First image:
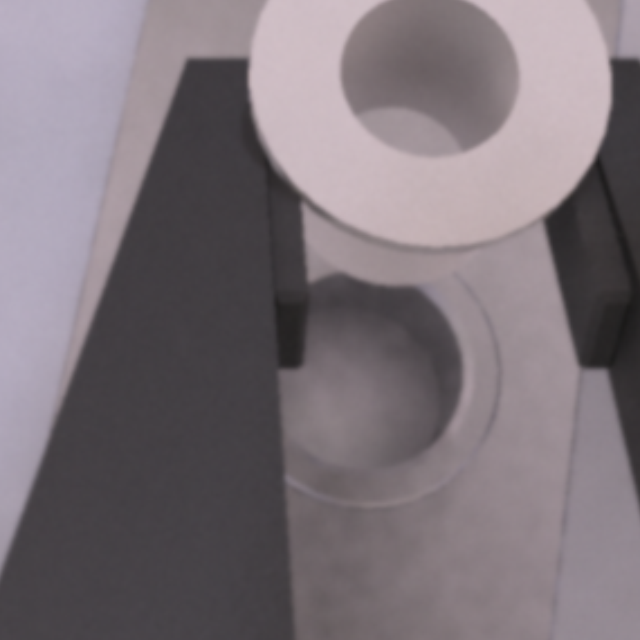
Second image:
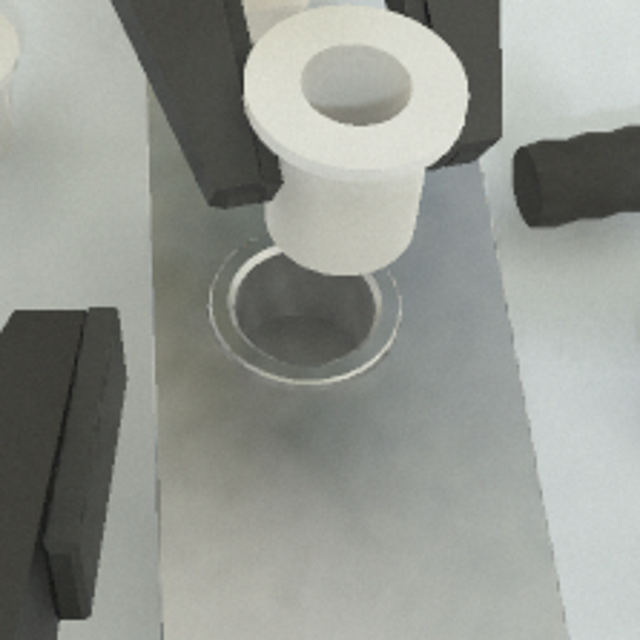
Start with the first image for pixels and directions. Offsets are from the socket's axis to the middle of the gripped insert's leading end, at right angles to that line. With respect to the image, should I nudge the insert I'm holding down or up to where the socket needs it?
down
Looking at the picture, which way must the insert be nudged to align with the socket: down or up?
Down
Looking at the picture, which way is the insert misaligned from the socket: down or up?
Up
